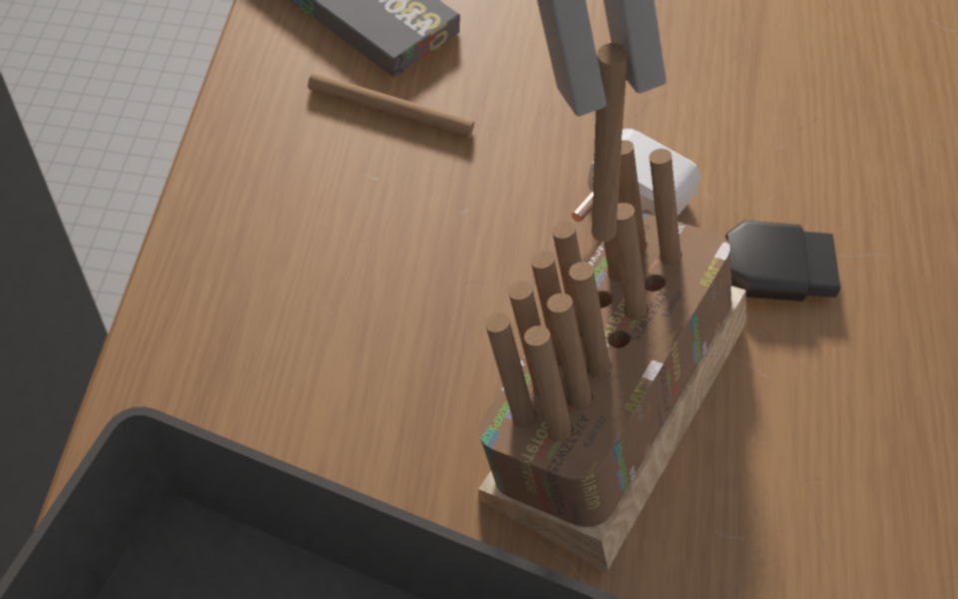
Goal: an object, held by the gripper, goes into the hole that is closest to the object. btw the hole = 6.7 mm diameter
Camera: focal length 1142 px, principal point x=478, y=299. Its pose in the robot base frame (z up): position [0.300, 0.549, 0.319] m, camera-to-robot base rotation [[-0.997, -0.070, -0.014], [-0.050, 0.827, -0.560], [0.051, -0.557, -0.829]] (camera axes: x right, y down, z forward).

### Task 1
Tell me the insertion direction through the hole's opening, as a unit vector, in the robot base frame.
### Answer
[-0.25, 0.13, -0.96]
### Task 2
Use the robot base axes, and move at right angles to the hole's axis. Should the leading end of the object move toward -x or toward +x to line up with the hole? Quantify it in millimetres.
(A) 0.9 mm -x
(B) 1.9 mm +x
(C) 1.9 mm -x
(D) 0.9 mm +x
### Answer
D
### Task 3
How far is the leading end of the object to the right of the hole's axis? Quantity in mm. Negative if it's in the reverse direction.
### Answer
0.7
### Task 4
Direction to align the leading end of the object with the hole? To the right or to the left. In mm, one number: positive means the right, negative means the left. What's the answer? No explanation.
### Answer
-0.7
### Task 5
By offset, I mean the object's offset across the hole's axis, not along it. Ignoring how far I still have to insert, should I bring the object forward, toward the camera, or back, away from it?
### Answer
I should bring it back.
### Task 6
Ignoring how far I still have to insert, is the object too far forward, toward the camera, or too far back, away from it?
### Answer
It's too far forward.
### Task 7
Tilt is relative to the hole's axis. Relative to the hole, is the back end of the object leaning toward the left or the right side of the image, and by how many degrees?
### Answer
Toward the right side, 7 degrees
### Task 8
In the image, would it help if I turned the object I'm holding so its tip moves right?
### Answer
Yes
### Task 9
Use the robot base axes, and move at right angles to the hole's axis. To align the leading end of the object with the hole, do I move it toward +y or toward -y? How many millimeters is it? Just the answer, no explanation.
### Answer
2.2 mm -y
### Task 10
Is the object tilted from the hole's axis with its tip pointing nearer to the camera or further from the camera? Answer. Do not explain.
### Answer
Further
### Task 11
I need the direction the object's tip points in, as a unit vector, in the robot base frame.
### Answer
[-0.11, -0.02, -0.99]
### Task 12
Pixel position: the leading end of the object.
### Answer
x=603, y=231
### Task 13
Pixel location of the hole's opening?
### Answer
x=618, y=338
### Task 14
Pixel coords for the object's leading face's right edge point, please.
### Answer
x=615, y=230
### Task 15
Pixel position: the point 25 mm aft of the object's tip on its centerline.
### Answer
x=606, y=171
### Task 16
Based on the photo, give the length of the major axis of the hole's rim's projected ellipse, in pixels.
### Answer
23
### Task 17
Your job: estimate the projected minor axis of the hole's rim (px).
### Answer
17
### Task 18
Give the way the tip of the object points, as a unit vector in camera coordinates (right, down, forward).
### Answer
[0.06, 0.54, 0.84]
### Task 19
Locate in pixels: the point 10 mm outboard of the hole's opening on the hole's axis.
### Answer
x=614, y=316
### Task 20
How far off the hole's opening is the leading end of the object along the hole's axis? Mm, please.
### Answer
46.5 mm
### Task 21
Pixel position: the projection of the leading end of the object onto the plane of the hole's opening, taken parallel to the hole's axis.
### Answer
x=621, y=344
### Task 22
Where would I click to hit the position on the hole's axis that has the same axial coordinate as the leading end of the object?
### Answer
x=599, y=226
